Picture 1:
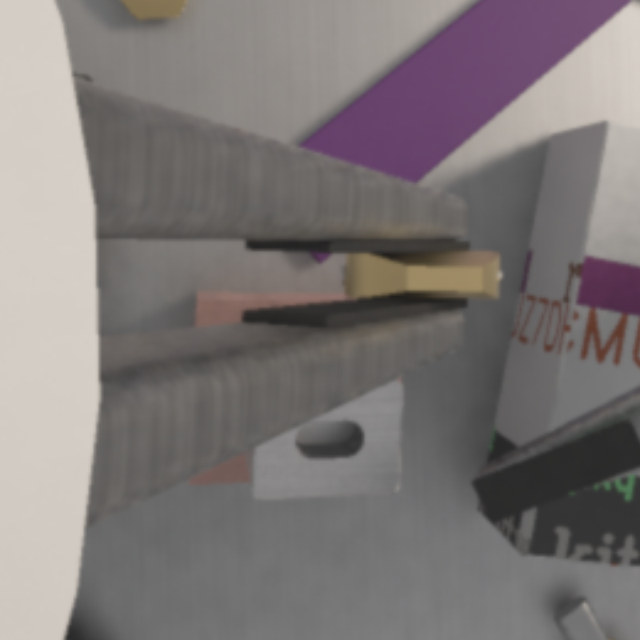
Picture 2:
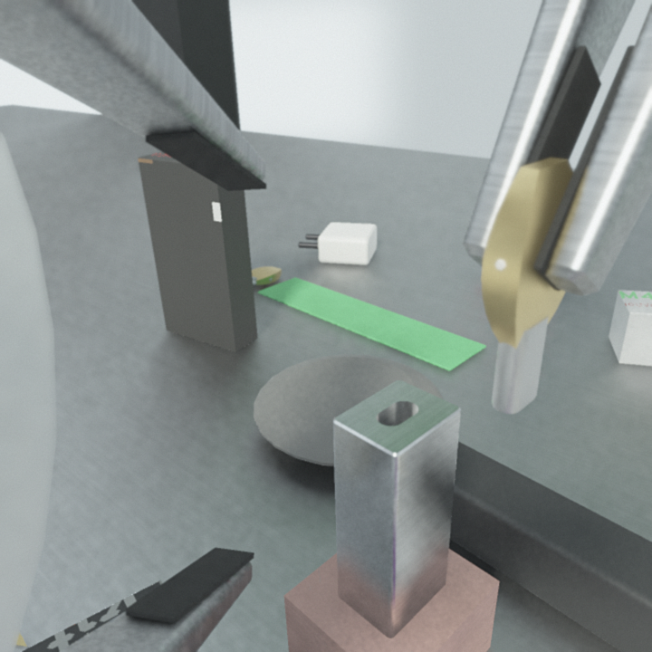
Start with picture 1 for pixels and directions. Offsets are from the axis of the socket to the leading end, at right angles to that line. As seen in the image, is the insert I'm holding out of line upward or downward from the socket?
upward
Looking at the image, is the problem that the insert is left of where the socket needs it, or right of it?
It's right of it.
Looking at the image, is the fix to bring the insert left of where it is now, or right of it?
The fix is to bring it left.
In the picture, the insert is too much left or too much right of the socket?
Too much right
